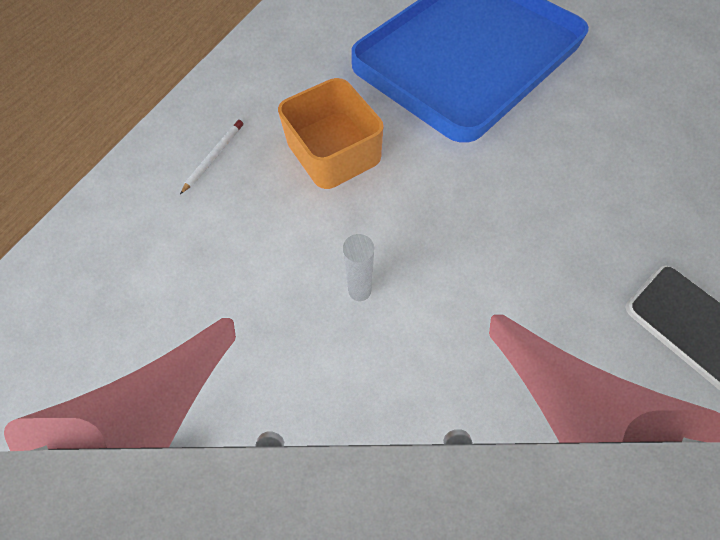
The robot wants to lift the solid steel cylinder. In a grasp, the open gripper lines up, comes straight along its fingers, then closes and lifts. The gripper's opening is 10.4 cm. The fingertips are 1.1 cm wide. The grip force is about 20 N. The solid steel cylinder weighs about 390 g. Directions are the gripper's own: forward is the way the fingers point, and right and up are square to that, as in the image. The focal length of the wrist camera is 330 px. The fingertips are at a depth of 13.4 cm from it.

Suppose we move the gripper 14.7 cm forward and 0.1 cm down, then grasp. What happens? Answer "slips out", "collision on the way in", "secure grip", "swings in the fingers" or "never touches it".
secure grip

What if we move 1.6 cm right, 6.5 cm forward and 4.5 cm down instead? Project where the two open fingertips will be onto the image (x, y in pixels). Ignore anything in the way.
(305, 343) and (468, 341)

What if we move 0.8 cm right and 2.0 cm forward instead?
(266, 308) and (490, 305)
